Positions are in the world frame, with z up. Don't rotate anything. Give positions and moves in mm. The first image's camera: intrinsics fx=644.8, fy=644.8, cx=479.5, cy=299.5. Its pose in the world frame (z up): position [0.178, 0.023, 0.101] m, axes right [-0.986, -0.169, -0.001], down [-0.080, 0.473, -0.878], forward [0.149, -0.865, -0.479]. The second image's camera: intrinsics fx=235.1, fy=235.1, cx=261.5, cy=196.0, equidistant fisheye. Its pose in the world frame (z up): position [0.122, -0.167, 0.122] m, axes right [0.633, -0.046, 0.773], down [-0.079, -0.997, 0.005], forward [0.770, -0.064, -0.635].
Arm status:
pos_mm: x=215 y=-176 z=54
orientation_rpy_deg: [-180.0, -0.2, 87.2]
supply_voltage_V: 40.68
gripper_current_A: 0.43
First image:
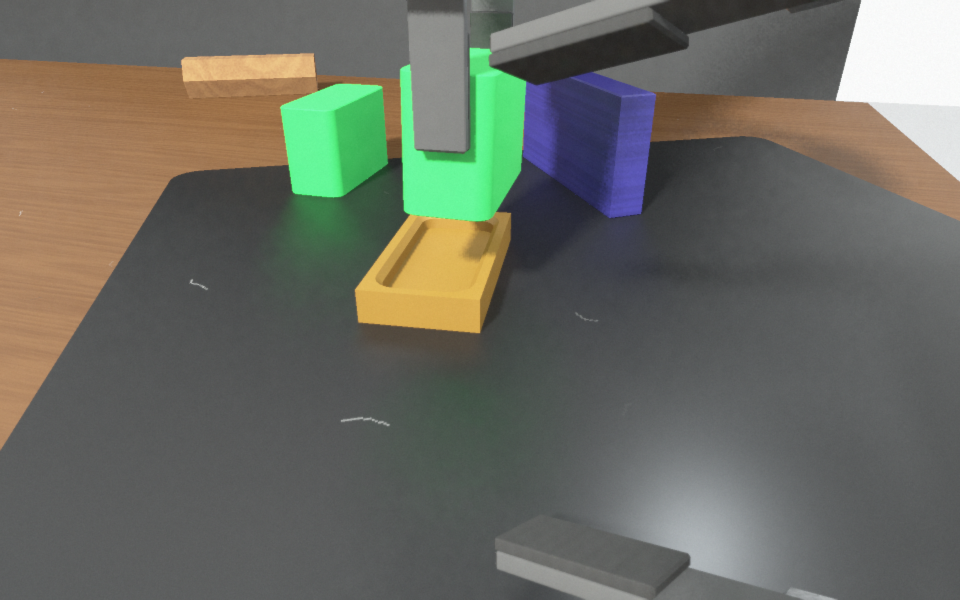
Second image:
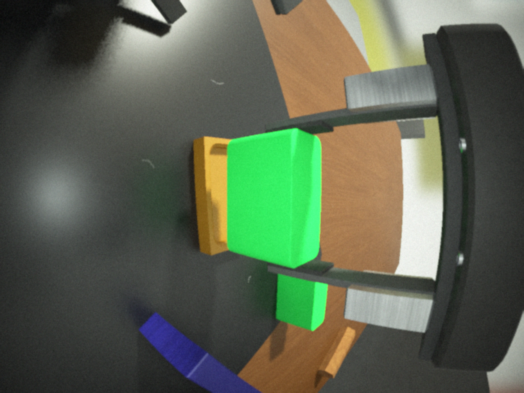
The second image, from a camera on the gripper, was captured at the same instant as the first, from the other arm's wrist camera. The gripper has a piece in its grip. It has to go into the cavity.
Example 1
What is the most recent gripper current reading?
0.43 A
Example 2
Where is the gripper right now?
x=215 y=-176 z=54
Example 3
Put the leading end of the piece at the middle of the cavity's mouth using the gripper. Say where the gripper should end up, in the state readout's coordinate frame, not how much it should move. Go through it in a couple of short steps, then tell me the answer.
Now at x=215 y=-176 z=54
Move by x=9 y=0 z=-21
x: 215 + 9 = 224
y: -176 + 0 = -176
z: 54 - 21 = 33
Answer: x=224 y=-176 z=33
